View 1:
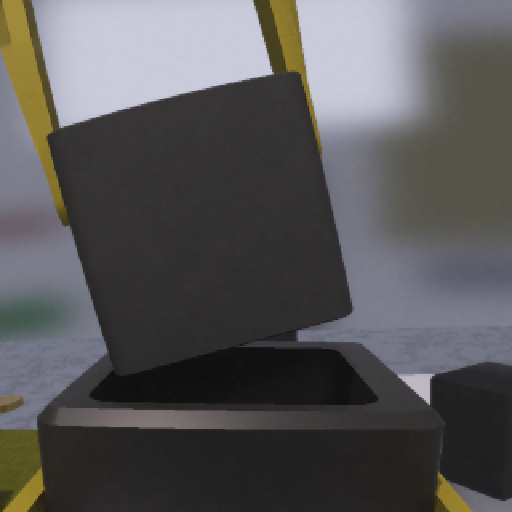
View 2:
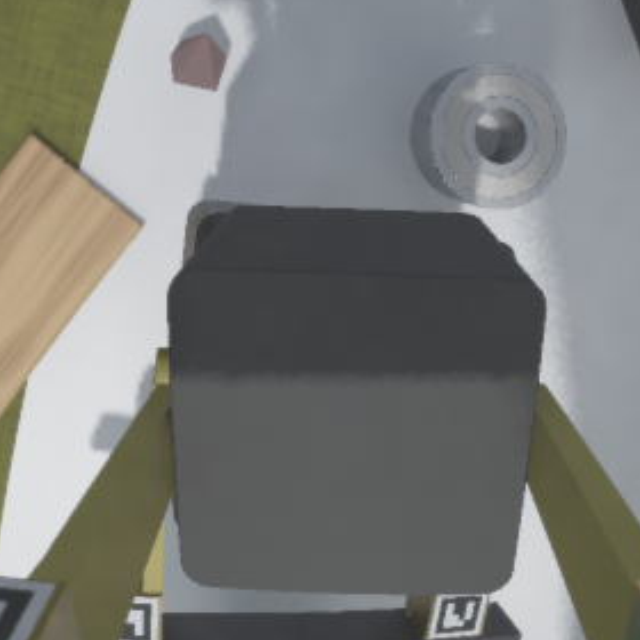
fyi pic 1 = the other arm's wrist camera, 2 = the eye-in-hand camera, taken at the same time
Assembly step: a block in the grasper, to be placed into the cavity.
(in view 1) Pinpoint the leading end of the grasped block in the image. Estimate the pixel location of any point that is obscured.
(225, 320)

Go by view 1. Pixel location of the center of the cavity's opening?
(234, 369)

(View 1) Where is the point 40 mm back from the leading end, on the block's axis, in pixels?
(183, 154)

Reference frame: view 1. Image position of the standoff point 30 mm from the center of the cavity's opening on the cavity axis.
(236, 225)

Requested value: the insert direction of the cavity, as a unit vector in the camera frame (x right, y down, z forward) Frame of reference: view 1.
[-0.02, 0.98, 0.22]

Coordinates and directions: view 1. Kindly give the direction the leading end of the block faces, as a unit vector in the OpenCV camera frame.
[0.23, 0.92, 0.31]

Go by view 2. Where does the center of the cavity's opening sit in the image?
(342, 405)

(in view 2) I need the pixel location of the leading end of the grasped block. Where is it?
(351, 335)

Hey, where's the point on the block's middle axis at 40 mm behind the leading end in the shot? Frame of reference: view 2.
(351, 421)

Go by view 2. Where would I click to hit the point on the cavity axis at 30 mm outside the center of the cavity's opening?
(385, 460)

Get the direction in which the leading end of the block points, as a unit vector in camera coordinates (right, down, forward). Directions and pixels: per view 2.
[-0.02, -0.25, 0.97]

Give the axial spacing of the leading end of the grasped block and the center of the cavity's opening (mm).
8.1 mm

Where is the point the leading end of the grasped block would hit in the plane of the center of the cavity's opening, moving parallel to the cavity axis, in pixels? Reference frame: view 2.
(341, 326)

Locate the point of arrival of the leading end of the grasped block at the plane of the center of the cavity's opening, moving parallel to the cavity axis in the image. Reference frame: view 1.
(225, 353)

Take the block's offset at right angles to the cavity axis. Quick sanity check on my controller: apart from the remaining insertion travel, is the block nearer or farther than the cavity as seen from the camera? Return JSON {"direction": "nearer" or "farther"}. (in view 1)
{"direction": "farther"}

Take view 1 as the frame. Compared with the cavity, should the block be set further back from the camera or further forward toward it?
Further forward

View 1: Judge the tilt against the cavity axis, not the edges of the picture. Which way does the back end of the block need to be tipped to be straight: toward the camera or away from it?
The back end needs to be tipped away from the camera.

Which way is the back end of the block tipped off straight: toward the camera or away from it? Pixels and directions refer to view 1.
The back end is tipped toward the camera.

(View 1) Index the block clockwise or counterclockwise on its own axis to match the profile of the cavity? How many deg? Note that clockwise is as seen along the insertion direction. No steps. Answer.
clockwise, 6 degrees

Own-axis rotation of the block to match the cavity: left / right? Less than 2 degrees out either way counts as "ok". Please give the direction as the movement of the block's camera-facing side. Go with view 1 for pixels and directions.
left

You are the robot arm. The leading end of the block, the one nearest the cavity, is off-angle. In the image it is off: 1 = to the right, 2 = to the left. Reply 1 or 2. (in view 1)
1

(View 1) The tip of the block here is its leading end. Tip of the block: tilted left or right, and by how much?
Right by 15°

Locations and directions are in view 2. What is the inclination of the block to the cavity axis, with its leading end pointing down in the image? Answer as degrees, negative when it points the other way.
-4

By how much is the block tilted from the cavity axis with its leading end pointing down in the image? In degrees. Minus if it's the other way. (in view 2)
-4

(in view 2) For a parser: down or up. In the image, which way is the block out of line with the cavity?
up
